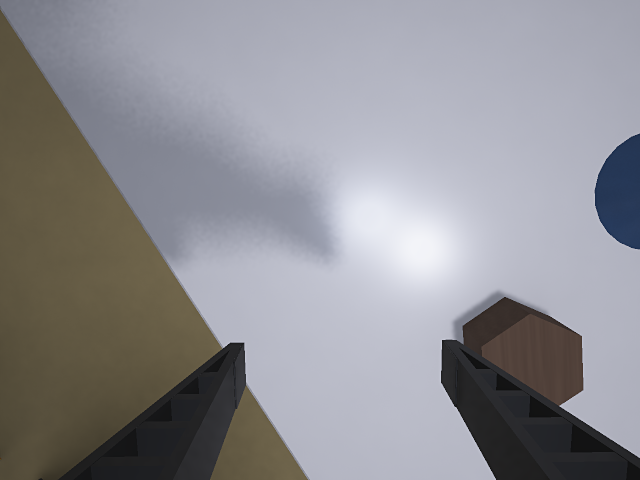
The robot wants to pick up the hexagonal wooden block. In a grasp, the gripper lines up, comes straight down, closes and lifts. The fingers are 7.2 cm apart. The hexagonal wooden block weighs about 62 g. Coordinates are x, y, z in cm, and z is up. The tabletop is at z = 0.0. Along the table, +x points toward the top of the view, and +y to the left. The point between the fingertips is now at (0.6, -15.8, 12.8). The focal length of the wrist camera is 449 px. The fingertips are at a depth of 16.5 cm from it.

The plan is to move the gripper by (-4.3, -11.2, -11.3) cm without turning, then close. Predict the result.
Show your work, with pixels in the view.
Open fingertips: (456, 354) and (571, 353)
Their height above the table: 1.5 cm
Way in: clear.
The fingers overlap it by 2.1 cm from their tips.
Width at the pads: 5.8 cm
Once gripped, the pads press on it about 5° from head-on.
Weight: about 62 g
Center of mass: (519, 356), 0.0 cm horizontally from the middle of where it's gripped
The pads can hold that.
Answer: It's held firmly, and lifts cleanly.

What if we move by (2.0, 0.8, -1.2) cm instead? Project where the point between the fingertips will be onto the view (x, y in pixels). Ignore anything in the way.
(322, 300)

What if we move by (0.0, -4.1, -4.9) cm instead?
(425, 319)

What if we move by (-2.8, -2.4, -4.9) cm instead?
(389, 375)
